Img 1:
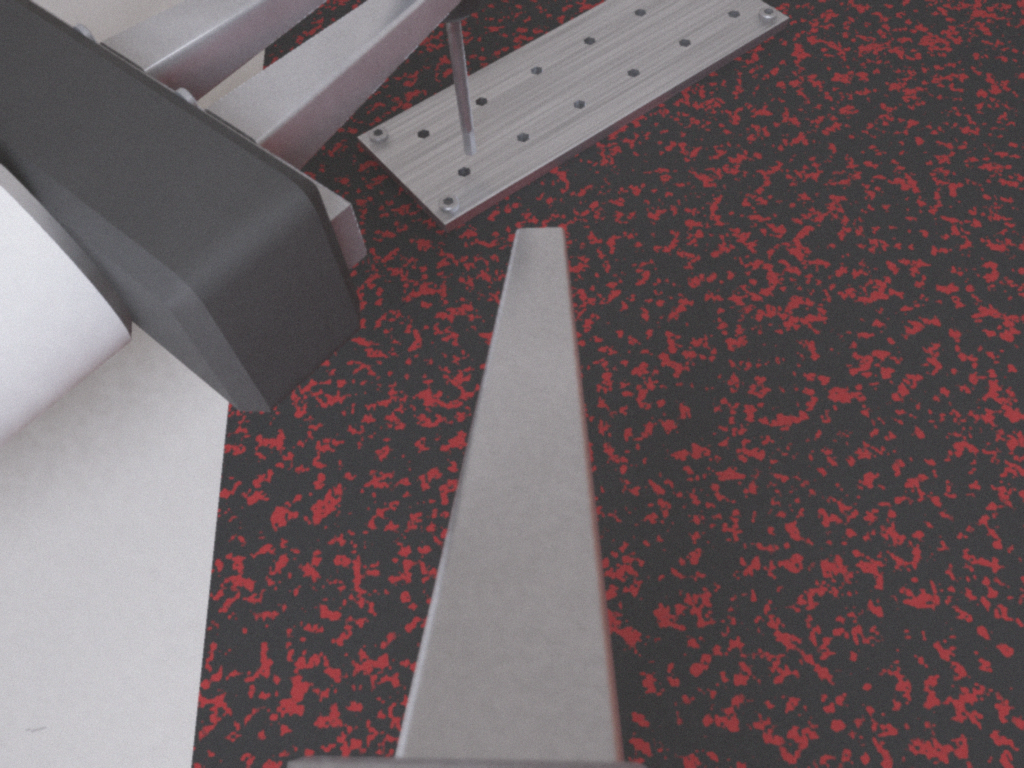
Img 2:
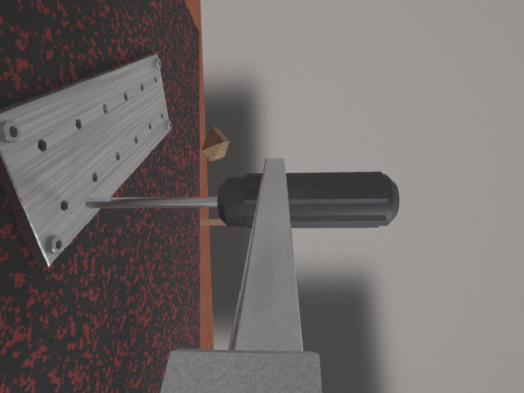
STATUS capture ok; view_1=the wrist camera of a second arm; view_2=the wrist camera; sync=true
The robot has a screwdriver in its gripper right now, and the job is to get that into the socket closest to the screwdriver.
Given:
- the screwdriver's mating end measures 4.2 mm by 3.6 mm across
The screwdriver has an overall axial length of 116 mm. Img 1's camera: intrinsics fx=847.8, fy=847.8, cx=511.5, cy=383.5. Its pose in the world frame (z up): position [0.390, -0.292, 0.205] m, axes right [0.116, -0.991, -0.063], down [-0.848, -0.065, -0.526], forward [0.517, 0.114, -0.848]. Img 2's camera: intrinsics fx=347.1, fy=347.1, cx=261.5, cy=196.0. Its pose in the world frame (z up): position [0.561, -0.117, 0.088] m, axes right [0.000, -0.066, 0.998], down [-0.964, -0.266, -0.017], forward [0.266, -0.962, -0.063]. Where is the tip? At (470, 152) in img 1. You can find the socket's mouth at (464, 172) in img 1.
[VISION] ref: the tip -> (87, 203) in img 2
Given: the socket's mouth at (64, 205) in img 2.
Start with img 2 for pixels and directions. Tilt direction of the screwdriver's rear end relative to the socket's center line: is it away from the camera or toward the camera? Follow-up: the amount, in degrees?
0 degrees
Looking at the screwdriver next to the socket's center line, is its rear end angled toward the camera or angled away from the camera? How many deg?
0 degrees
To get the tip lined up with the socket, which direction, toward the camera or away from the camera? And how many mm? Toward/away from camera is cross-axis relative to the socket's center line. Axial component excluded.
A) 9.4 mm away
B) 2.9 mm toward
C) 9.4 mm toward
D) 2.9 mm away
B
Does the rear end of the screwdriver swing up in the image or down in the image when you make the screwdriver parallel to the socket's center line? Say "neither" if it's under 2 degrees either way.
neither
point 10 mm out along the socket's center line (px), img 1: (460, 149)
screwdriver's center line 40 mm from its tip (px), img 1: (456, 45)
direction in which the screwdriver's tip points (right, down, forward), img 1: [0.06, 0.52, 0.85]
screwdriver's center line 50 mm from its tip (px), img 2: (215, 201)
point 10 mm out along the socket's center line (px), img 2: (89, 205)
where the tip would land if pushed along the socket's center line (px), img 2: (69, 203)
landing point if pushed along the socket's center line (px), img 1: (472, 169)
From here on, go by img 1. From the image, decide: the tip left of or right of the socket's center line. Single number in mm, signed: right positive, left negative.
2.9
